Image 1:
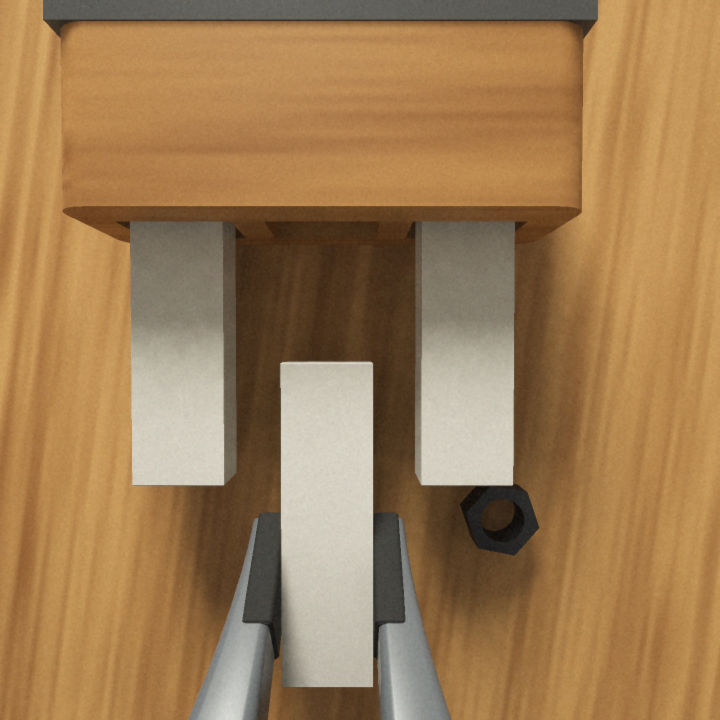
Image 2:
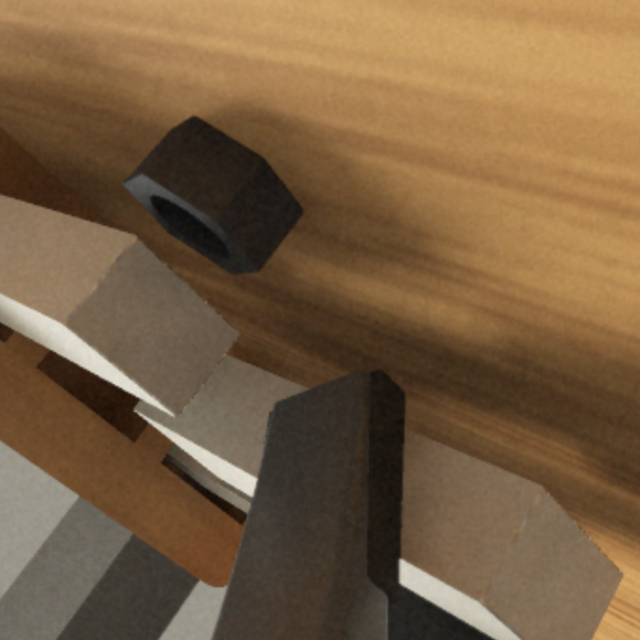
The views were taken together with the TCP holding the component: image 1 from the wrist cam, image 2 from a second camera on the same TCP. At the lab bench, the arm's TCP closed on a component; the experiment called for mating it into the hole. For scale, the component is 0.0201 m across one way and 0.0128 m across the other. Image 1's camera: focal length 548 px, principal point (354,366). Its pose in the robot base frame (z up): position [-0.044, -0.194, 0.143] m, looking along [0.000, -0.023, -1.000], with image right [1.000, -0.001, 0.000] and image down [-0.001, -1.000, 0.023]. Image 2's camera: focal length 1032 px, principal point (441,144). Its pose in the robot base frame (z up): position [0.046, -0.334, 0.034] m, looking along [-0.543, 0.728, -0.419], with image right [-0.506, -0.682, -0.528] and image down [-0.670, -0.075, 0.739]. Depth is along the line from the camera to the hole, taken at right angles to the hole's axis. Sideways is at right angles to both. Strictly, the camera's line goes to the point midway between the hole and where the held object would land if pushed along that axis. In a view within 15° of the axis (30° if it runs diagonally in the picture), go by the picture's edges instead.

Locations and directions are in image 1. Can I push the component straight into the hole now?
Yes. It's lined up and straight, so push it straight in.

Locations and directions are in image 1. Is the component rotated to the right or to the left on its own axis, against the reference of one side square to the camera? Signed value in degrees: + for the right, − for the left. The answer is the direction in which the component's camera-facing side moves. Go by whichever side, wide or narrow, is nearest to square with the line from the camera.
-3
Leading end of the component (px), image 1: (328,362)
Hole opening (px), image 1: (324,230)
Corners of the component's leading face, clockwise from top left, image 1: (280,362), (287,361), (371,361), (373,362)
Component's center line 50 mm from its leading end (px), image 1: (328,577)
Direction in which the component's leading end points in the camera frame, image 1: [0.00, -1.00, -0.03]
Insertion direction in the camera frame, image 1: [0.00, -1.00, -0.02]
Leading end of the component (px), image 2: (202,408)
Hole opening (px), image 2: (119,365)
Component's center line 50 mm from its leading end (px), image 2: (417,516)
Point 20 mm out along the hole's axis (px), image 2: (175,393)
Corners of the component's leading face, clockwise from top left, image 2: (187,337), (266,408), (217,476), (132,409)
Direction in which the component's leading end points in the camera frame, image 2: [-0.68, -0.07, 0.73]
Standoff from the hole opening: 3.00 cm
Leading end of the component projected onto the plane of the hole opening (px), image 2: (114,363)
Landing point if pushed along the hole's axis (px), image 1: (328,230)

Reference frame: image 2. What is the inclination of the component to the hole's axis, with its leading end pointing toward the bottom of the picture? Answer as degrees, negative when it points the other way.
0
